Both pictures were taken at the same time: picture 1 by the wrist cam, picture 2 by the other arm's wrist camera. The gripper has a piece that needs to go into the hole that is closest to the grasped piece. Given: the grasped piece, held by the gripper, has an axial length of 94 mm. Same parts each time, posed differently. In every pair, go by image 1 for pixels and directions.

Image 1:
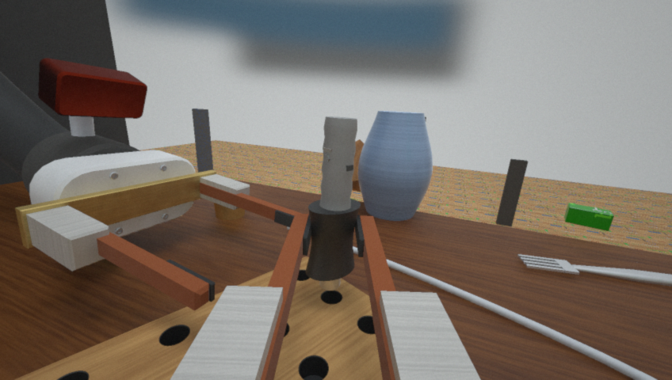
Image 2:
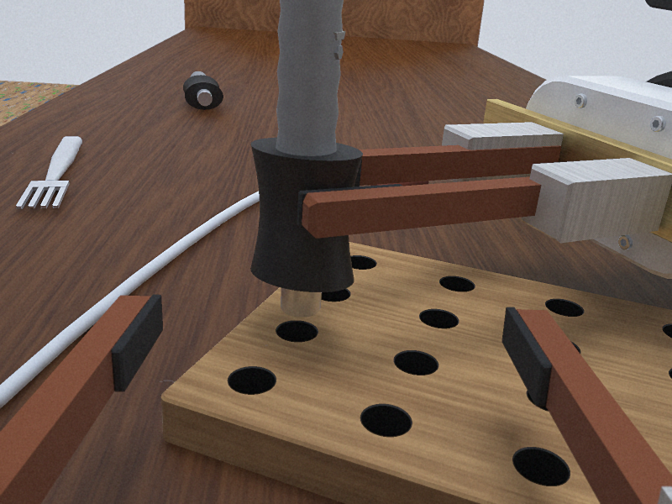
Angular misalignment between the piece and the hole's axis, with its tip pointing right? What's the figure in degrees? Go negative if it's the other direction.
-1

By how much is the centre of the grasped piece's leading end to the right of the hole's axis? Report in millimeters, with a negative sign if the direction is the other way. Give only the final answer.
-1.5

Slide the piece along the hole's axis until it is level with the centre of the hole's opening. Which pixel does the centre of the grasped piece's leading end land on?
(329, 296)

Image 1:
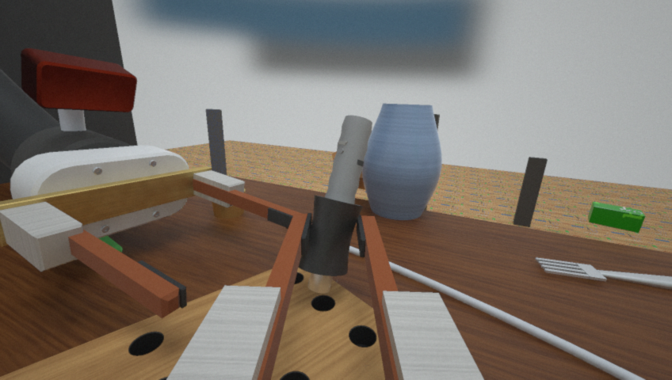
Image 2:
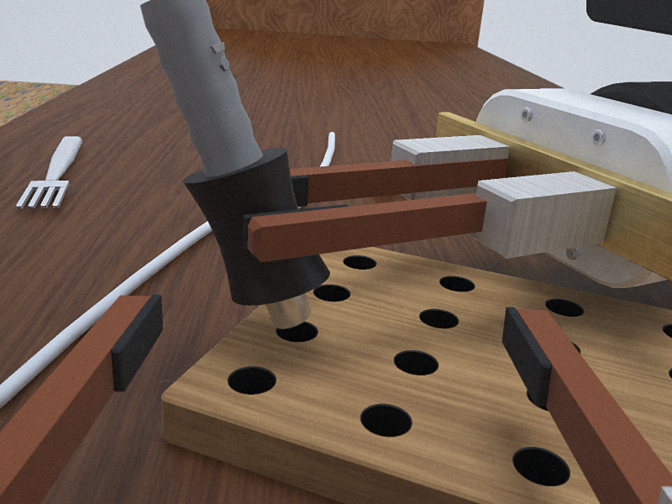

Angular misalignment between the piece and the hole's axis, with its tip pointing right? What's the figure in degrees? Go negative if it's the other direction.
-12

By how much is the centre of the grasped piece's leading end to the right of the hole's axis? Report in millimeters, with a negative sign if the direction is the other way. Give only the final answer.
-2.8

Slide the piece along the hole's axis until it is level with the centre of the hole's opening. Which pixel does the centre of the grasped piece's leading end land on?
(318, 299)
